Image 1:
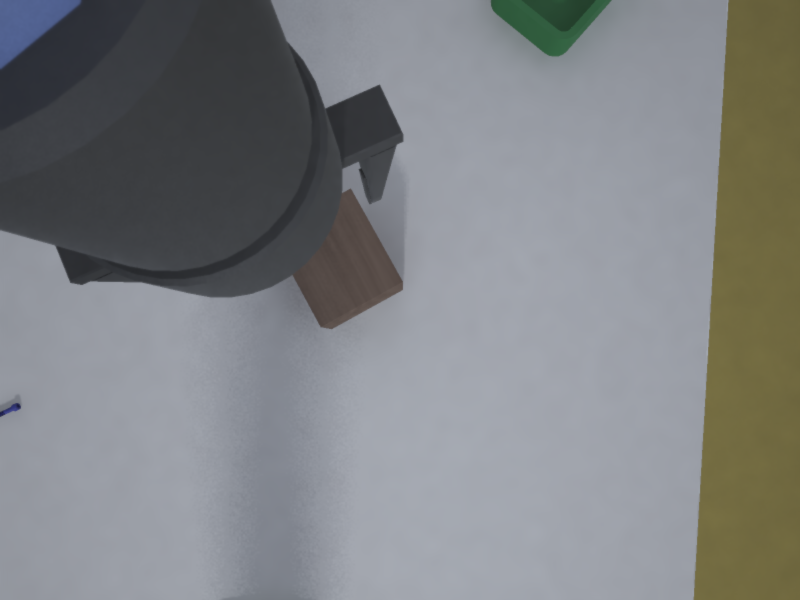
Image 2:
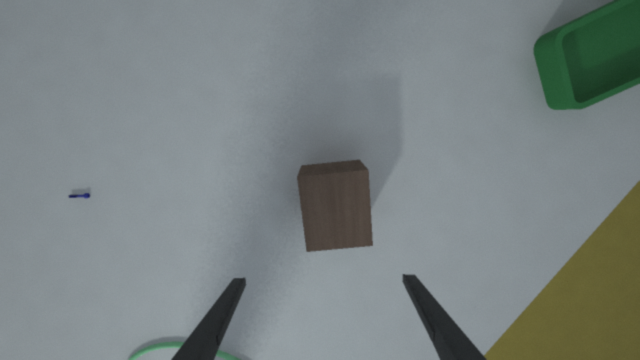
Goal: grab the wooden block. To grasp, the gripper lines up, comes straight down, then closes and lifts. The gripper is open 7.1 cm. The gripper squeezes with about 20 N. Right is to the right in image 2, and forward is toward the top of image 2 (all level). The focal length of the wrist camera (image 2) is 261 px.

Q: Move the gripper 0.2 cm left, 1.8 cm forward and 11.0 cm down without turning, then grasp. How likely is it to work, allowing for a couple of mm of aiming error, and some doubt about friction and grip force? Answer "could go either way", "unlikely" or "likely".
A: could go either way

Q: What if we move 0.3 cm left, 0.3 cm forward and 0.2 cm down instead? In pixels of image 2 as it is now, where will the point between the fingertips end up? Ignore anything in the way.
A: [317, 271]

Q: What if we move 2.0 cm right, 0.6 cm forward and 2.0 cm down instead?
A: [362, 246]
